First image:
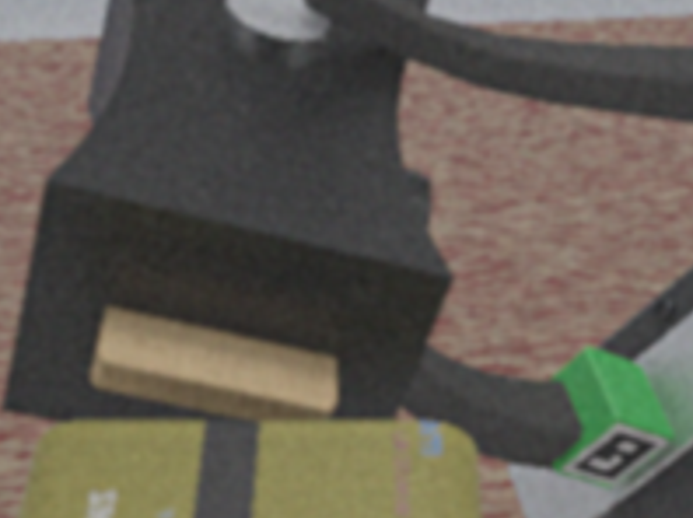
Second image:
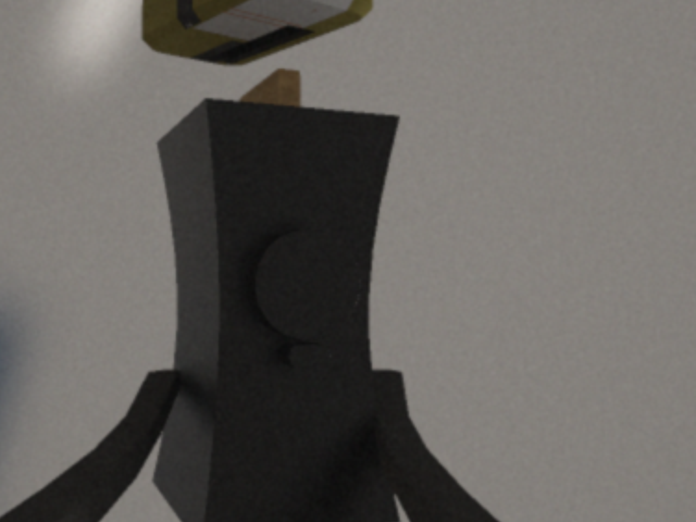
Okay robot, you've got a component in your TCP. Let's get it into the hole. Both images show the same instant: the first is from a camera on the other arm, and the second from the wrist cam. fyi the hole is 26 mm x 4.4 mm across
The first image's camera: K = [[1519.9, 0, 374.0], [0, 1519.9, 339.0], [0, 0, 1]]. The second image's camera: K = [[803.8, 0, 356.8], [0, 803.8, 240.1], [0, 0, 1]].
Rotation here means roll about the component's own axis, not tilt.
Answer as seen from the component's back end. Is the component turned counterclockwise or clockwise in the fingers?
Clockwise
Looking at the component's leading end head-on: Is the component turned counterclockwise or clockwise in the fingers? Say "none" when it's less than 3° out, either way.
Counterclockwise
